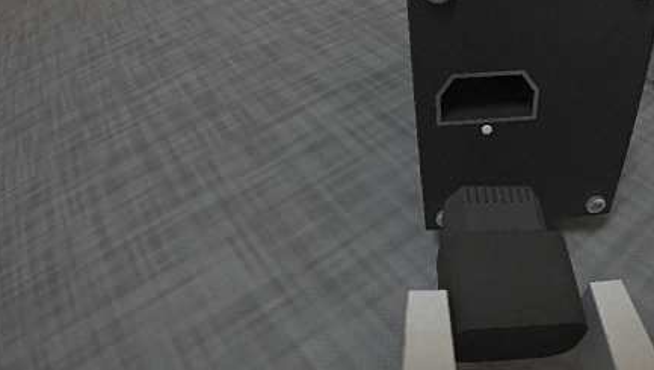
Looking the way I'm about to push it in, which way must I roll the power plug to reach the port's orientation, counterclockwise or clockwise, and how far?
Counterclockwise, 7°.
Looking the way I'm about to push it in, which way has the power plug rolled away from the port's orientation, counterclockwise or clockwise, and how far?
Clockwise, 7°.
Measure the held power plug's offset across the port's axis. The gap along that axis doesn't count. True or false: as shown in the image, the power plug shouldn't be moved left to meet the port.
True
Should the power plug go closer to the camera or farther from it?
Closer
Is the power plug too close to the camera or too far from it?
Too far
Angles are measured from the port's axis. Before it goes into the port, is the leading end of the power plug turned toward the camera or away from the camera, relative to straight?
toward
